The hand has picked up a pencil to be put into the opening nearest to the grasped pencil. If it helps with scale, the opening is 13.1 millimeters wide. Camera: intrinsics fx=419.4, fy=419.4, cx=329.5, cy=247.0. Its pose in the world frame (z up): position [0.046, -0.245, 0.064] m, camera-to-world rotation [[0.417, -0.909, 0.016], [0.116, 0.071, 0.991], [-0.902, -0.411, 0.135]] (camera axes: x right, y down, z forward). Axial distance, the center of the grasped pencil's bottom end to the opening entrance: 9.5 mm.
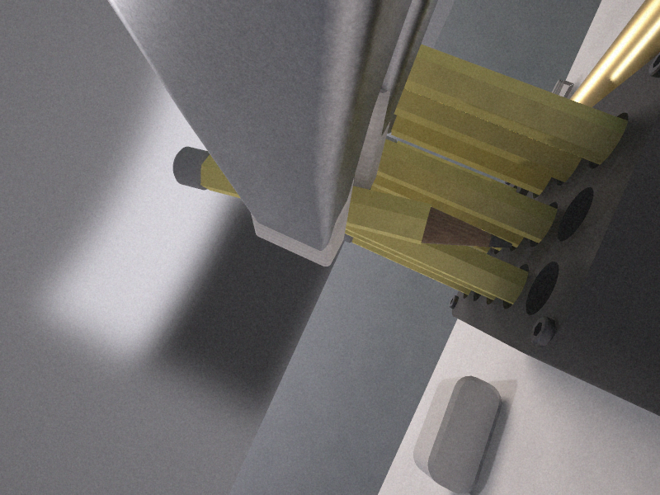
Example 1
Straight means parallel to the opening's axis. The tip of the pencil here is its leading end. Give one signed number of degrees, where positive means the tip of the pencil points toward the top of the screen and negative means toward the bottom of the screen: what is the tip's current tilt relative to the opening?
10

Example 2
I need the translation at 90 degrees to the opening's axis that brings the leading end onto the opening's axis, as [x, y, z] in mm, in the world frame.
[-6.1, -0.1, 0.0]

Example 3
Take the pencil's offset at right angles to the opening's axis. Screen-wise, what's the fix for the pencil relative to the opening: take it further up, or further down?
Take it further down on the screen.

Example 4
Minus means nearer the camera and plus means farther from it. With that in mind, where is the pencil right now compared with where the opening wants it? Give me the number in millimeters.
+1.1 mm

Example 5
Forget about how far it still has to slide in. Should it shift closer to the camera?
Yes

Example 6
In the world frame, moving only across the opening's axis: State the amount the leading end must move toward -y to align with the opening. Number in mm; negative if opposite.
0.1

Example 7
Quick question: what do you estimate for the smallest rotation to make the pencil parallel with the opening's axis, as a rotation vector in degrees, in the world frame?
[5, 9, 0]

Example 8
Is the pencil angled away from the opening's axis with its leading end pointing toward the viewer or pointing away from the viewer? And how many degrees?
3 deg toward

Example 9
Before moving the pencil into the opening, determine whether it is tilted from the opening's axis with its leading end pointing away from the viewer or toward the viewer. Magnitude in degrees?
3 deg toward

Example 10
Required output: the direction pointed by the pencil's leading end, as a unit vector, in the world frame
[0.16, -0.08, -0.98]

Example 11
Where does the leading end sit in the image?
[511, 245]

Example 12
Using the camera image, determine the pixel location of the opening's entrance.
[541, 288]

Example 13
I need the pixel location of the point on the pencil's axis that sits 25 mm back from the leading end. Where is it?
[403, 219]

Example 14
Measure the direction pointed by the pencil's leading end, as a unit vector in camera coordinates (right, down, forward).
[0.94, 0.26, -0.21]

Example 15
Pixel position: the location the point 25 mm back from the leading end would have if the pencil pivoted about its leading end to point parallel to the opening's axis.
[408, 202]

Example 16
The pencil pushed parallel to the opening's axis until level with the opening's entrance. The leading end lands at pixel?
[552, 263]

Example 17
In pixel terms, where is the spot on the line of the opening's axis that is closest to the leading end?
[500, 270]
